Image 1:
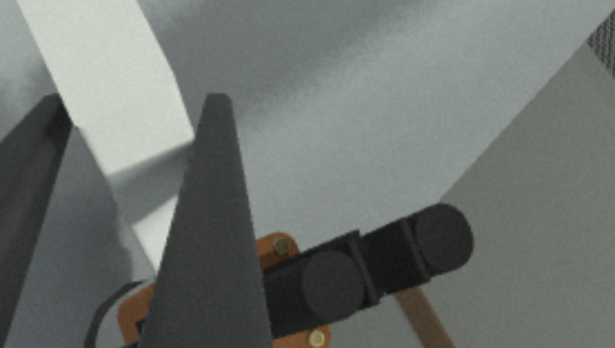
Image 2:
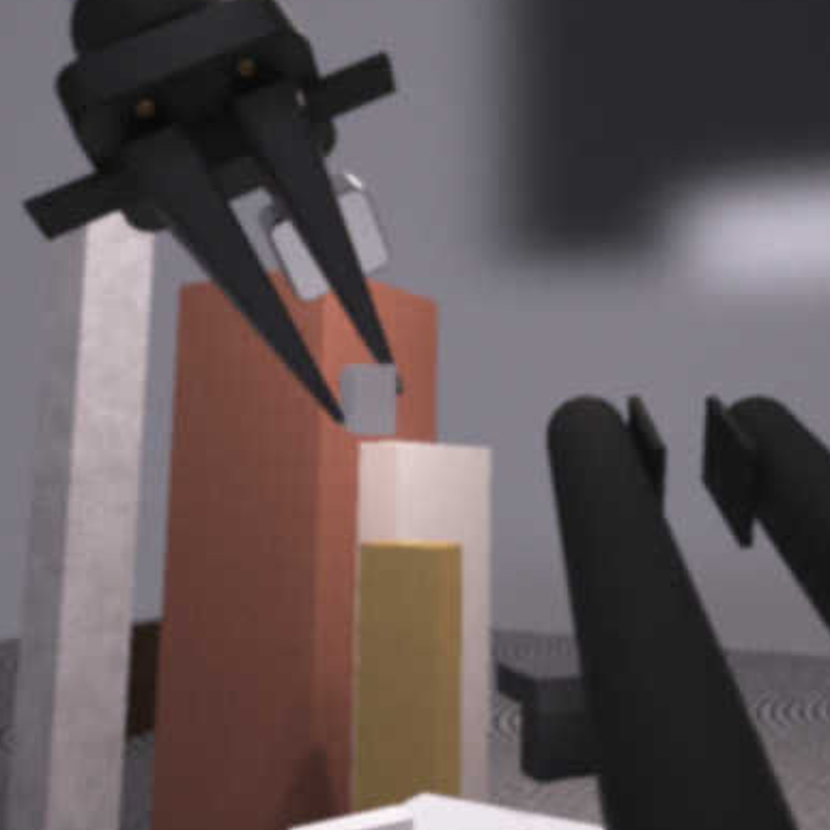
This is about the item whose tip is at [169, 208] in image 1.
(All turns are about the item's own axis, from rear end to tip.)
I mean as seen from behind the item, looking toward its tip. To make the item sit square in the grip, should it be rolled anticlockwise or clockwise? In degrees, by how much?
clockwise, 29°

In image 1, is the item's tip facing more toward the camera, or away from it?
away

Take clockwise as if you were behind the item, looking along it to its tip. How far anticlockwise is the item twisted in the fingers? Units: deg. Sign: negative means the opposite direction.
+29

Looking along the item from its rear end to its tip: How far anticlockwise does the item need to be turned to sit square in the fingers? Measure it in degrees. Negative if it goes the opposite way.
-29

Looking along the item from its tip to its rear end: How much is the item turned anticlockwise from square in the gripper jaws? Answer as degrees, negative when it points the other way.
-29
